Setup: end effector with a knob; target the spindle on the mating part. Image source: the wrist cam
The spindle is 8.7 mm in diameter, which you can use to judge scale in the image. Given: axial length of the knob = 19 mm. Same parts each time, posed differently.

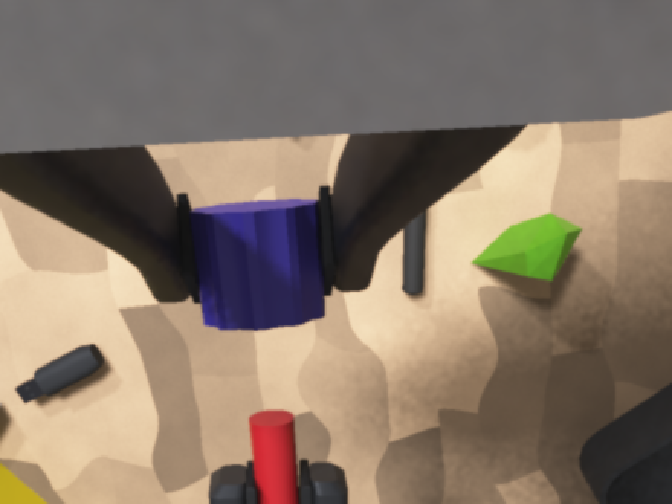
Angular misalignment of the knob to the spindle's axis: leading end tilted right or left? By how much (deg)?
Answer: Right, 1°
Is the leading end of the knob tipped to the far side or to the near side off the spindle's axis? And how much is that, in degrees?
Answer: Near side, 3°
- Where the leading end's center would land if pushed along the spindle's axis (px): (273, 414)

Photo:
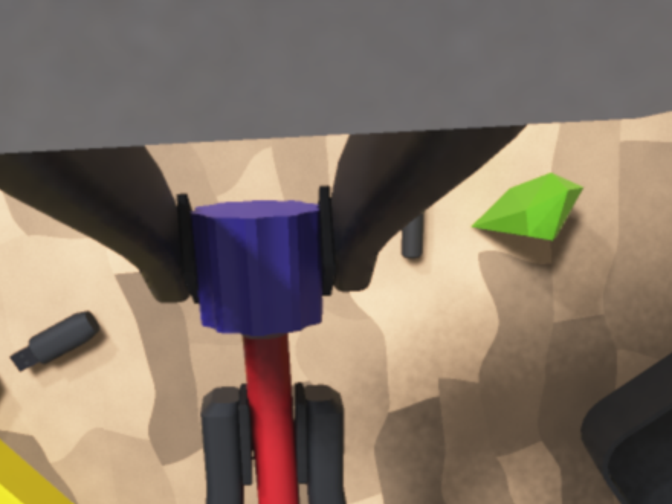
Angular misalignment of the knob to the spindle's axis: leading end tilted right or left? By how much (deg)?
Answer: Left, 1°
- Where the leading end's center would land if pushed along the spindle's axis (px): (264, 335)

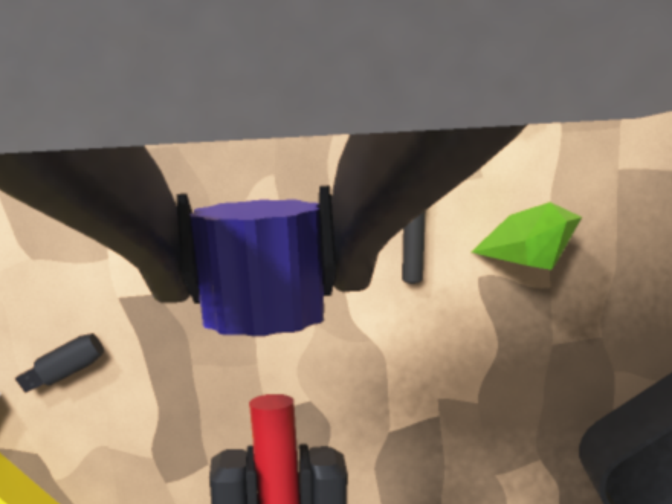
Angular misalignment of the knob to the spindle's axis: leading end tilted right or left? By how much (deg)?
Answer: 0°
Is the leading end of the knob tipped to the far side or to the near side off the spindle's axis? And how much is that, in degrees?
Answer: 0°
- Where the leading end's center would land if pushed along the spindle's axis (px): (271, 401)

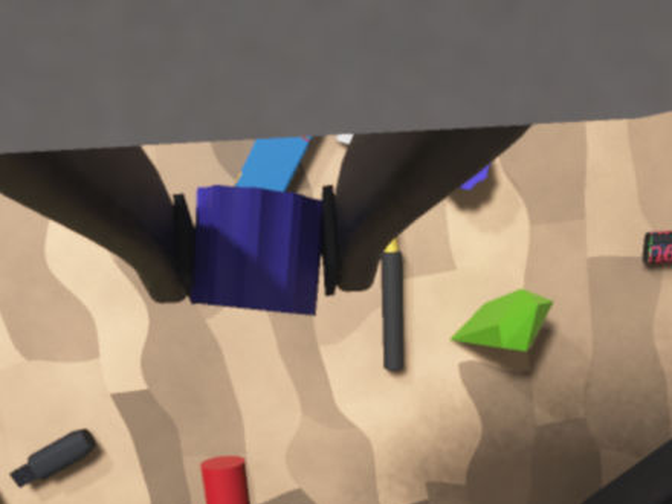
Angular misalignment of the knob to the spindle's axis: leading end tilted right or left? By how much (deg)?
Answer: Left, 11°
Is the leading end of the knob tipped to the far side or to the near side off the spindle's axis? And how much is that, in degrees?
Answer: Near side, 6°
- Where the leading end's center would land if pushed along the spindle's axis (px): (271, 458)

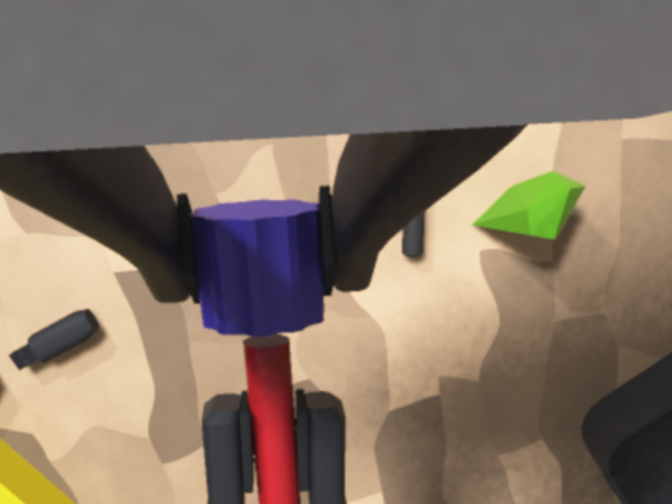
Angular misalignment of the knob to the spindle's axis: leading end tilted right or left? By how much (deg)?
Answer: 0°
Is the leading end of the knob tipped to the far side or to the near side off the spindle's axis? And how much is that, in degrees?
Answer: 0°
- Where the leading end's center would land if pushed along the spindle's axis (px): (266, 340)

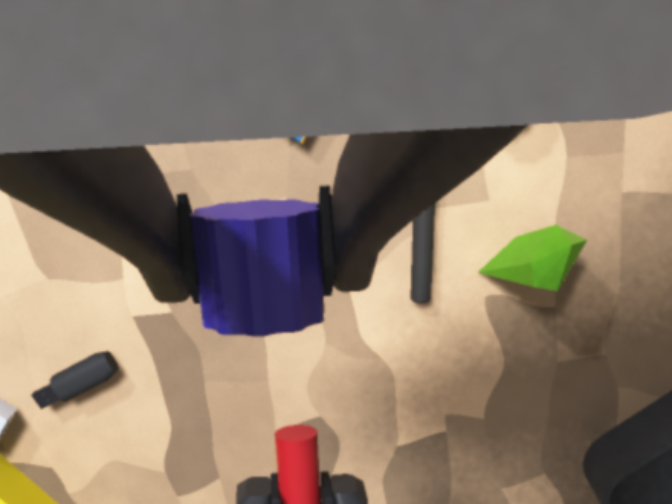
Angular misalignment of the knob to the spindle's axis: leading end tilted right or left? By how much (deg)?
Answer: 0°
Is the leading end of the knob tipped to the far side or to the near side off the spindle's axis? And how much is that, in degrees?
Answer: 0°
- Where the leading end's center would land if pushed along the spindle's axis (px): (274, 441)

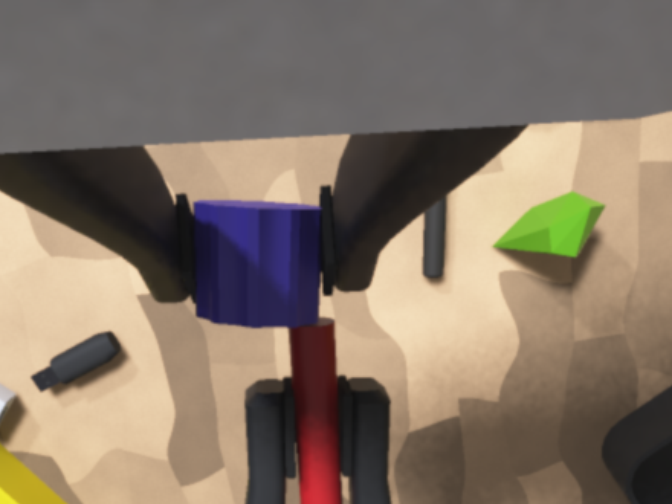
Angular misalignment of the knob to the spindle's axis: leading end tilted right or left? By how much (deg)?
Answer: Left, 6°
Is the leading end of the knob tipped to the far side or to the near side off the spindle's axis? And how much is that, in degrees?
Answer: Near side, 1°
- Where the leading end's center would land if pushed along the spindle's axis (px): (259, 325)
